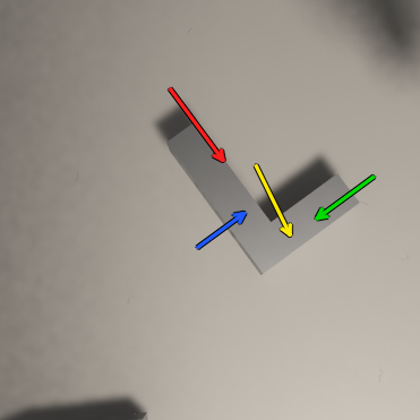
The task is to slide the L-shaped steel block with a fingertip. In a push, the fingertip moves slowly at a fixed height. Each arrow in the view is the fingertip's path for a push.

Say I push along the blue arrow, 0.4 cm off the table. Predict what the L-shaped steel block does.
It slides along with almost no turn.
